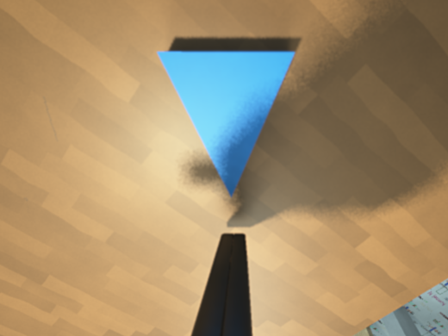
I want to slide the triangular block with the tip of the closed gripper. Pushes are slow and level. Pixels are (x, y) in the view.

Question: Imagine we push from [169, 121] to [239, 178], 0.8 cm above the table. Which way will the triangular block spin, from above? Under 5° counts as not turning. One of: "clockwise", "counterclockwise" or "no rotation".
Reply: counterclockwise
